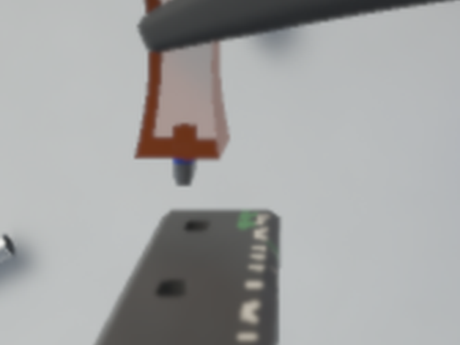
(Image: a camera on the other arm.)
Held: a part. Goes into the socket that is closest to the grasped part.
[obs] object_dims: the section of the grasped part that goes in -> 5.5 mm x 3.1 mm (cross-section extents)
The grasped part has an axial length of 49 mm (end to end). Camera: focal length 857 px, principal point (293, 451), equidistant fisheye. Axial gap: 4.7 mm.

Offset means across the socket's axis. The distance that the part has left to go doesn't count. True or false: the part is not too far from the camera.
False
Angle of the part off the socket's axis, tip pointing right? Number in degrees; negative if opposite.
-1
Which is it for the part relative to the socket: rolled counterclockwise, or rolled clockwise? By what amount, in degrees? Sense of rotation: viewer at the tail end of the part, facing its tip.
Hard to tell from this view: somewhere between 19° clockwise and 15° counterclockwise. A closer look or another angle would help.
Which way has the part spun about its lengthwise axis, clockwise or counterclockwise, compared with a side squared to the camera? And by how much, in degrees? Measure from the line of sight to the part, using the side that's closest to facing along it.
Can't tell exactly from this view: probably between 31° clockwise and 3° counterclockwise. I'd look again from closer, or from another side.
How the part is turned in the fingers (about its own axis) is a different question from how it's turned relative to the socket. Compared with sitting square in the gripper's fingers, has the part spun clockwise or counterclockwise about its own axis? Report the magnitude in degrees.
Unclear from this view: somewhere between 9° clockwise and 25° counterclockwise. I'd look again from closer, or from another side.
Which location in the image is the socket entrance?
(196, 225)
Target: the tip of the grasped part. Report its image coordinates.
(184, 182)
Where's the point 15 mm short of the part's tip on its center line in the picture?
(185, 80)
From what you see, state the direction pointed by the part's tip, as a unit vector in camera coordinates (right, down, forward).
[-0.05, 0.85, 0.53]
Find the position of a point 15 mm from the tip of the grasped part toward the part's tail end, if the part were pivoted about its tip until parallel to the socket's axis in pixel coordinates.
(182, 80)
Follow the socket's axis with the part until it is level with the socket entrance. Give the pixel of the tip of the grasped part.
(185, 213)
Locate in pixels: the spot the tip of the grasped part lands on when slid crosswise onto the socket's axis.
(196, 193)
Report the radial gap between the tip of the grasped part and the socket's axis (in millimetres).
6.7 mm
